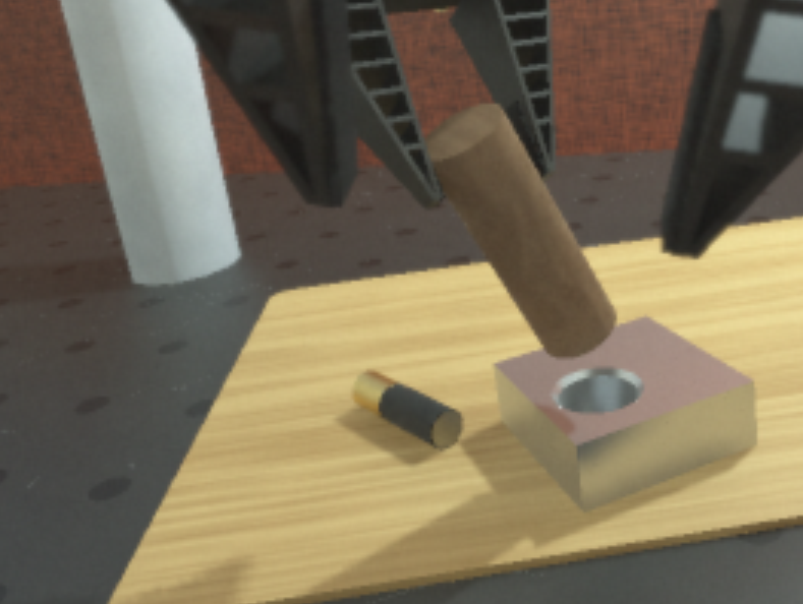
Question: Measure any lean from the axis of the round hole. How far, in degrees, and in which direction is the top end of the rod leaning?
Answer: 19° to the left
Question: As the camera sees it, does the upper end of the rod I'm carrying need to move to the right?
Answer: Yes
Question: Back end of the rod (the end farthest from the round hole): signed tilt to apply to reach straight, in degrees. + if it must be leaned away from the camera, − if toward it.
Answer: 16°
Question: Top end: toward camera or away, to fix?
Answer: away
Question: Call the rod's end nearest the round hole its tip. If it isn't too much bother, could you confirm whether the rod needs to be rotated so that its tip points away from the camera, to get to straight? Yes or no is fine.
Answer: No
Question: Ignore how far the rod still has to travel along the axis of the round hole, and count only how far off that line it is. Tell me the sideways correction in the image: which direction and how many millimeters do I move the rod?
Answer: Right, 3.7 mm
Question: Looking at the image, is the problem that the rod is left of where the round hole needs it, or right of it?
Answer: It's left of it.
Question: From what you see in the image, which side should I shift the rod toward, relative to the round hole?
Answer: The right
